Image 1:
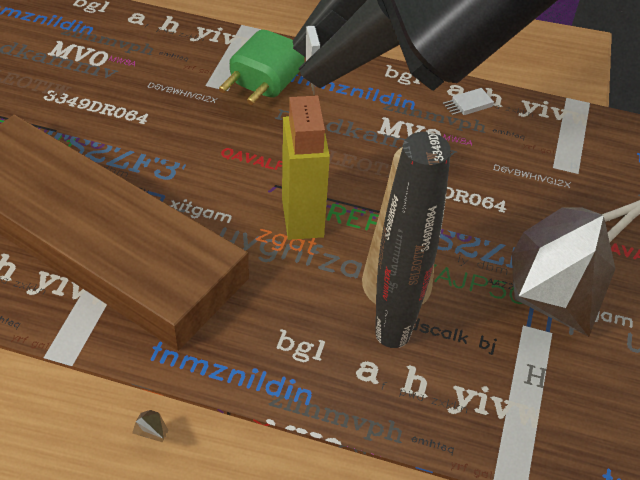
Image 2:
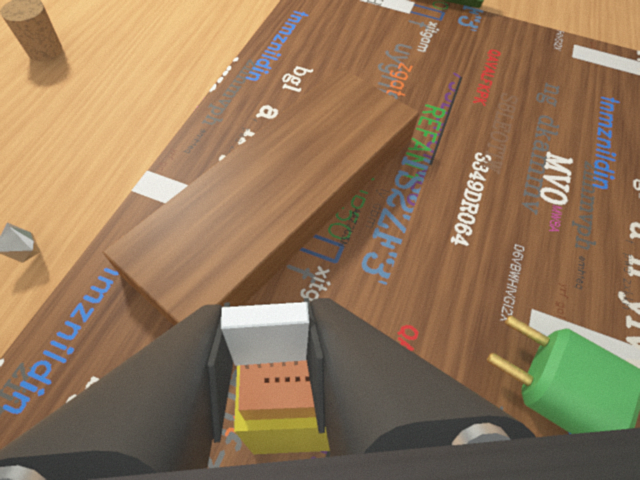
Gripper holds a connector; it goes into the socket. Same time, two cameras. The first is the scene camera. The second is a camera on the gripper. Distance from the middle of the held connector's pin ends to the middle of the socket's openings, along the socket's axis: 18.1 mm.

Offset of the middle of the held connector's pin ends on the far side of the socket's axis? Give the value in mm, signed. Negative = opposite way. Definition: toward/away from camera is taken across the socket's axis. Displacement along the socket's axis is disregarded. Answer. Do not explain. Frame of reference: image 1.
-3

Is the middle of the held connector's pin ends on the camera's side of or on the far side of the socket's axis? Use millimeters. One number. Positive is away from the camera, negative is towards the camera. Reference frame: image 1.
-3

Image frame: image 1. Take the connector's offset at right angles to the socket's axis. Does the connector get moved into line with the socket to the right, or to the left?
left

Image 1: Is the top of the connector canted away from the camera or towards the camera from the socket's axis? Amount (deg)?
Away, 1 degree
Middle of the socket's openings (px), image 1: (306, 113)
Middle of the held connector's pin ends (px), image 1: (312, 86)
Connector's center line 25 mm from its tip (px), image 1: (313, 40)
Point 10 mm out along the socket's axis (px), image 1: (307, 96)
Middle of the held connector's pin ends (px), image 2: (271, 365)
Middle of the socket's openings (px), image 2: (287, 379)
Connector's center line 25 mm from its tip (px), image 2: (266, 320)
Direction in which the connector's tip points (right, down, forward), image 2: [-0.05, 0.53, 0.85]
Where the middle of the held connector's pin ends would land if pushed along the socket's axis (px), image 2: (275, 385)
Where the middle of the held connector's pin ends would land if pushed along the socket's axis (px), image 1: (310, 117)
